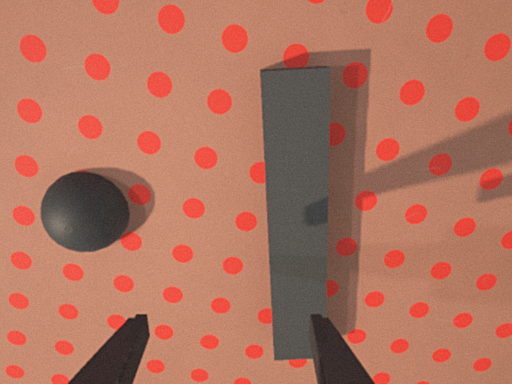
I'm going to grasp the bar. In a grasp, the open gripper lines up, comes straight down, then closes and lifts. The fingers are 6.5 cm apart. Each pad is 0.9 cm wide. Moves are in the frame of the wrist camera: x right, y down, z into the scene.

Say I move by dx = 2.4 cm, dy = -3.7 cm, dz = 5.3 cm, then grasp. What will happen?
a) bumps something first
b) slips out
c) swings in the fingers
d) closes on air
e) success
e
